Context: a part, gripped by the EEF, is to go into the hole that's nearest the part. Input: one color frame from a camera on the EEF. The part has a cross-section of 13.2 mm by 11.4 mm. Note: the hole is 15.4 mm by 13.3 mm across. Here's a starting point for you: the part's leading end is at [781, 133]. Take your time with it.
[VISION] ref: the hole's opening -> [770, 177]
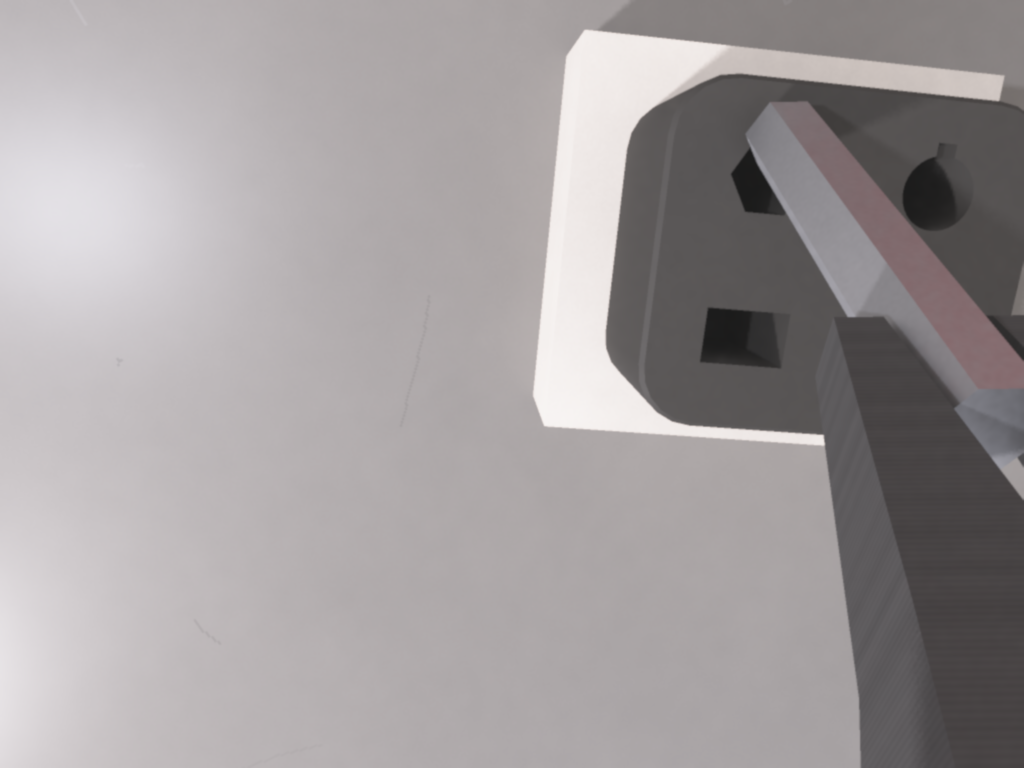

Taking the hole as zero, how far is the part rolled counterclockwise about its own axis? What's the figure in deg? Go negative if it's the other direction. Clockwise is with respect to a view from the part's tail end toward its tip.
+7
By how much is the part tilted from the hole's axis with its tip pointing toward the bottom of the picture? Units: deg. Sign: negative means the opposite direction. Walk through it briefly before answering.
Tip at [781, 133]
50 mm back along its center line: [885, 281]
If it were straight, that would be at [951, 95]
The difference has a component of 177.9 px toward the bottom of the picture
At about 8.16 px/mm, that's 177.9 / 8.16 = 21.8 mm
Its tail end leans asin(21.8 / 50) = 26° that way, so its tip points toward the top of the picture
=> -26
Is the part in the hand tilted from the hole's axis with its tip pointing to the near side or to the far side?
far side
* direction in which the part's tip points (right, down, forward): [0.00, -0.64, 0.77]
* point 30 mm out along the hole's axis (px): [847, 171]
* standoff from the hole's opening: 3.9 mm
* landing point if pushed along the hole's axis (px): [773, 135]
